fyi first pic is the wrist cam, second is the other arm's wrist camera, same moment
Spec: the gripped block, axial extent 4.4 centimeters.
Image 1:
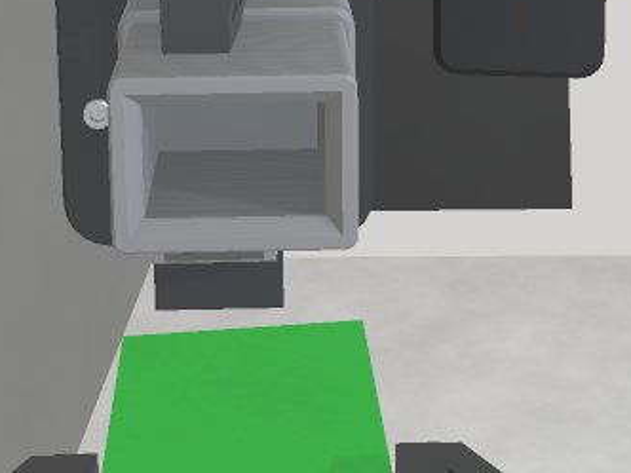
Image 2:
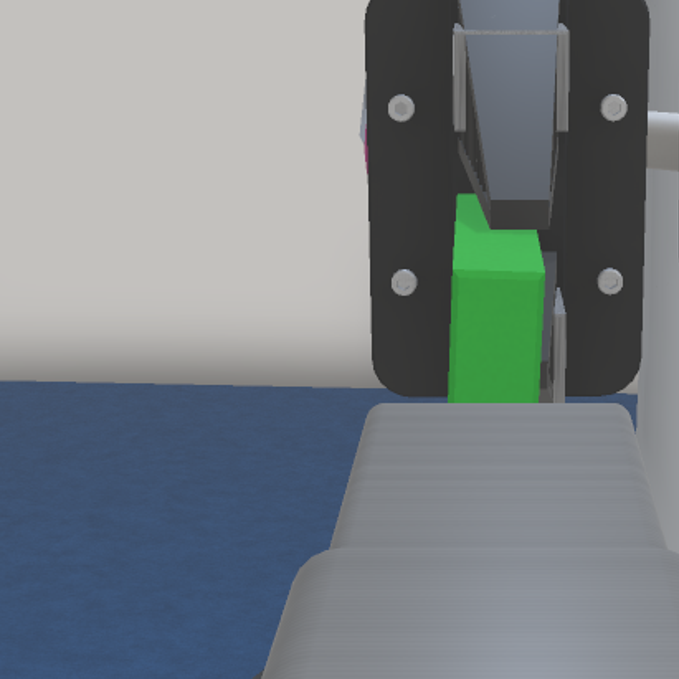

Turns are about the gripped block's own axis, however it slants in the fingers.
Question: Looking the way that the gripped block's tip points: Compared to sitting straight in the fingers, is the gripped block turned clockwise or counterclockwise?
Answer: counterclockwise

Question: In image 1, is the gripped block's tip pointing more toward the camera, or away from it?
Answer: away

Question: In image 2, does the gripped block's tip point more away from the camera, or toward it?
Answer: toward
